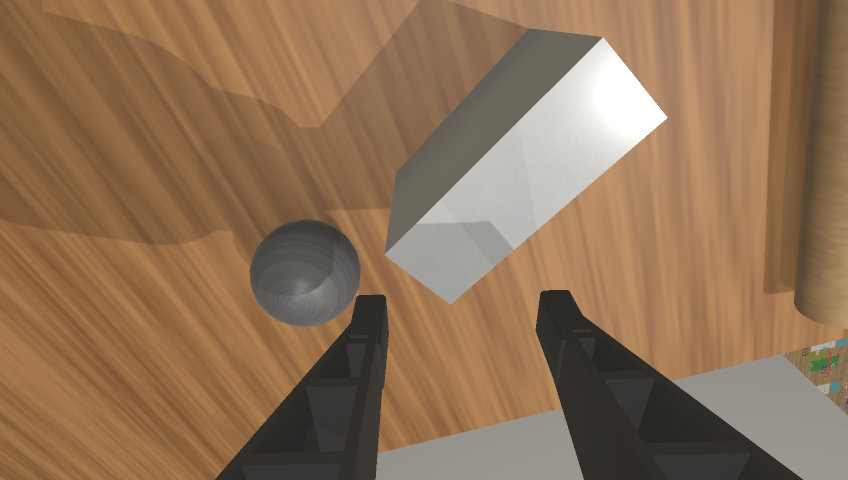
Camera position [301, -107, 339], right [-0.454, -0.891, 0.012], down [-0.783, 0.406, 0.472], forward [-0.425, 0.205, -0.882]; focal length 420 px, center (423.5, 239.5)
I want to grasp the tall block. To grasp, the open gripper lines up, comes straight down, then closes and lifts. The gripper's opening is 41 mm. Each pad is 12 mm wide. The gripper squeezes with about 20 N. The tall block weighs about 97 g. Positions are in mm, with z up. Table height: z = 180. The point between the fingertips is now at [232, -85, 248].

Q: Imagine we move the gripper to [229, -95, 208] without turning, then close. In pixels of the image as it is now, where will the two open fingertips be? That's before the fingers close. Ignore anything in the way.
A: [425, 238] and [540, 235]

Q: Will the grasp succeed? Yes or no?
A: No

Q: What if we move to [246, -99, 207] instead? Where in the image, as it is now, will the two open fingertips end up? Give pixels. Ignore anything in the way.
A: [412, 193] and [533, 190]

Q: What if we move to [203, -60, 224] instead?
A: [372, 355] and [485, 352]

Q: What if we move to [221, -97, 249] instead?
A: [446, 329] and [594, 325]

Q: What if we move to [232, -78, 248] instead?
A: [367, 324] and [515, 321]

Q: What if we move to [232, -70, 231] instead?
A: [350, 299] and [480, 295]

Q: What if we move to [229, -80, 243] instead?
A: [379, 317] and [521, 313]

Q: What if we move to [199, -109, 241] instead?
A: [510, 347] and [643, 344]

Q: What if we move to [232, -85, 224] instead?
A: [392, 269] and [519, 265]
